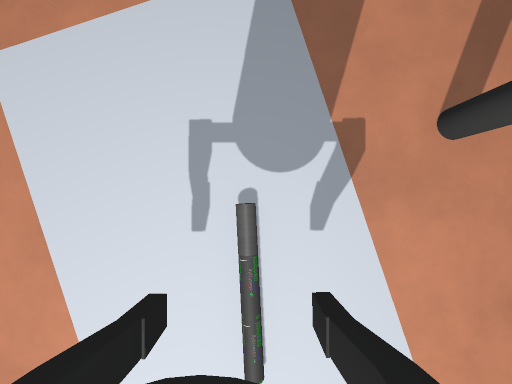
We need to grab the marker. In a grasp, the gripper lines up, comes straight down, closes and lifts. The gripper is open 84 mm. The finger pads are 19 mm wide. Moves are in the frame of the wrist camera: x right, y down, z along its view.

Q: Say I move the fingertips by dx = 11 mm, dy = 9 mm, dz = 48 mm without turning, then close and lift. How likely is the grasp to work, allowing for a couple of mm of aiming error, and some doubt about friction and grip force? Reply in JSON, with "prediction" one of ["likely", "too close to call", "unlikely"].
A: {"prediction": "too close to call"}
